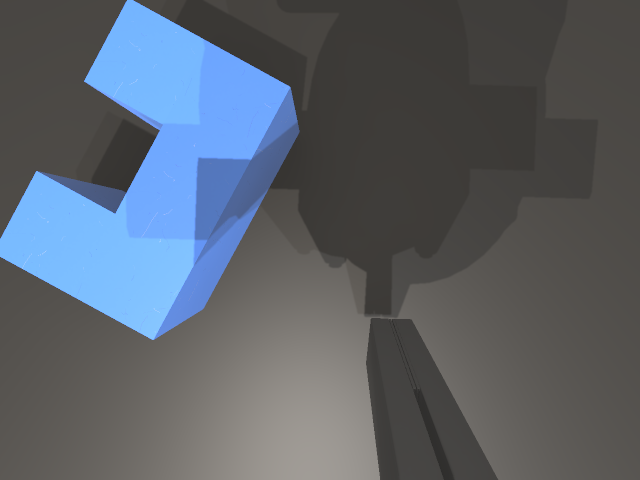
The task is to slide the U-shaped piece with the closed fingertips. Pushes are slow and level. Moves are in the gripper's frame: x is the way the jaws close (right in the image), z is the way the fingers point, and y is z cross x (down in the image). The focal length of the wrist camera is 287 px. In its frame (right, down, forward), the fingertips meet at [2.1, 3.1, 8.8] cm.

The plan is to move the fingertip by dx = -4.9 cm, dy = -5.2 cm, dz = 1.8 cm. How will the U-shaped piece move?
It slides, and turns counterclockwise by about 25° (seen from above).
